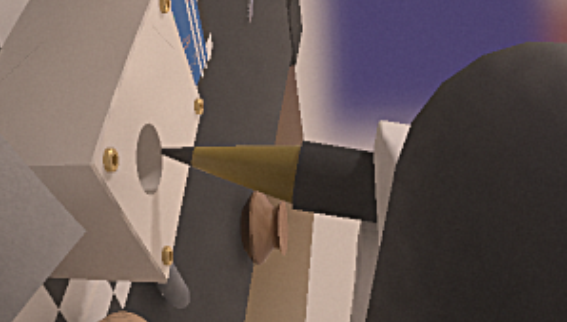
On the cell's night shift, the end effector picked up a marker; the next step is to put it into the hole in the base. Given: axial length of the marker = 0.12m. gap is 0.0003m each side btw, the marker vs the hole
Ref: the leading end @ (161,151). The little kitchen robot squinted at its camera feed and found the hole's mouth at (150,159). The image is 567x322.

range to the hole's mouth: 16.0 cm
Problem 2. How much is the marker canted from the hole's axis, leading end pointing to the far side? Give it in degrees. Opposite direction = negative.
-4
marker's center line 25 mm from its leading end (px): (251,167)
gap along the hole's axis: 1.6 mm
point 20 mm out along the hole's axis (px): (222,157)
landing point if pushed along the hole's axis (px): (156,151)
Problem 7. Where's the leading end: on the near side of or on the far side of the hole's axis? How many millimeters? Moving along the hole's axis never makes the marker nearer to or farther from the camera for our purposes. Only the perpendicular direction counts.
far side, 4.8 mm
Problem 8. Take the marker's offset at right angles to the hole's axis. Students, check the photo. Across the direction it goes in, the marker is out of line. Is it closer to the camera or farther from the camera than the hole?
Farther
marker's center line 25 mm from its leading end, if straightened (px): (251,148)
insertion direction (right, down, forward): [-1.00, 0.04, 0.02]
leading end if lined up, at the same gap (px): (155,159)
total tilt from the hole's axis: 12 degrees
